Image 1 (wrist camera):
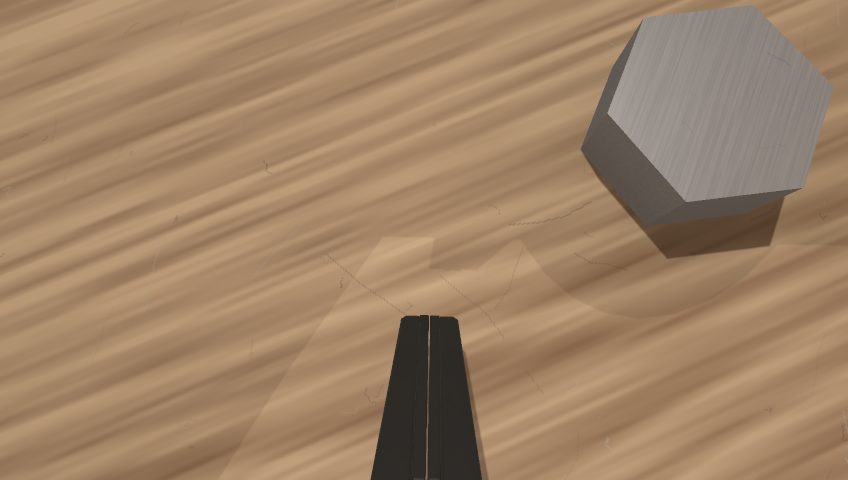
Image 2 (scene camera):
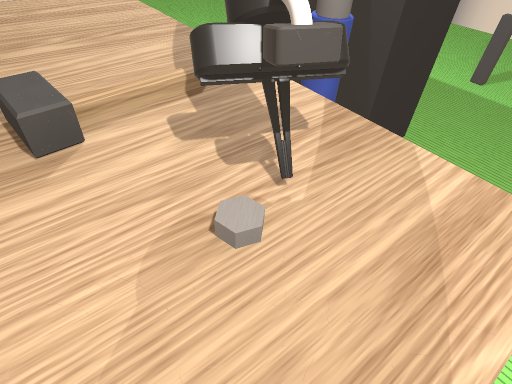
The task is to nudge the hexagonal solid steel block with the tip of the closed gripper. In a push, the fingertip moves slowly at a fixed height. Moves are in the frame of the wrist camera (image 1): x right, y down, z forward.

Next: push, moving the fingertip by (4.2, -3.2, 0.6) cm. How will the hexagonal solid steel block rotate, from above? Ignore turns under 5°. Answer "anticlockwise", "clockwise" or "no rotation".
no rotation
